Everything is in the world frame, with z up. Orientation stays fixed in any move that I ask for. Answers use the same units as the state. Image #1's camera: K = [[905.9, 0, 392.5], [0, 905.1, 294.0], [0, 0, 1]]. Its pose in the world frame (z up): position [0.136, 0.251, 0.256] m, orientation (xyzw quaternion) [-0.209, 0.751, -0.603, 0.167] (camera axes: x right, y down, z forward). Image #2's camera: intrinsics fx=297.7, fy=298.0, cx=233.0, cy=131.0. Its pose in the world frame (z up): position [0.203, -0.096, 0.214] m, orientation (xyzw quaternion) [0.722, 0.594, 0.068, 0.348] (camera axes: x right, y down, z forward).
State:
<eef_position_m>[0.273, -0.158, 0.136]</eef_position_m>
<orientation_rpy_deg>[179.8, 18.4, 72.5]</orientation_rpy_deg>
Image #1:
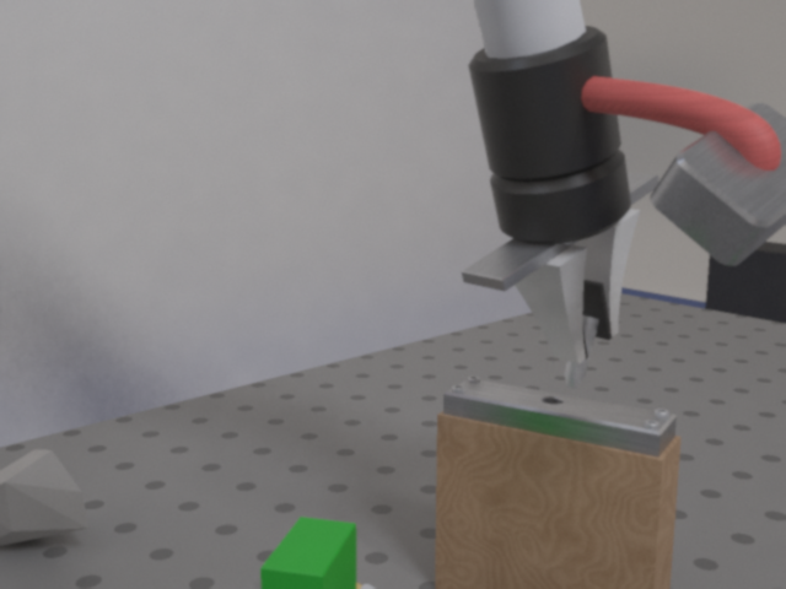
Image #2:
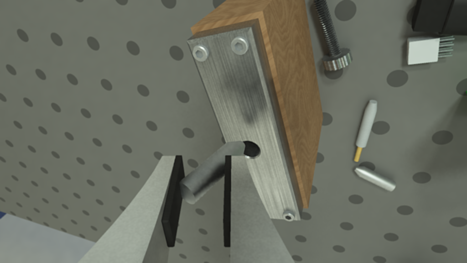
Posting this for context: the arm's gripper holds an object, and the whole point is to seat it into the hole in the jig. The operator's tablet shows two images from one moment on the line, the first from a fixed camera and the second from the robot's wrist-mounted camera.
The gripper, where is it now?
[0.273, -0.158, 0.136]
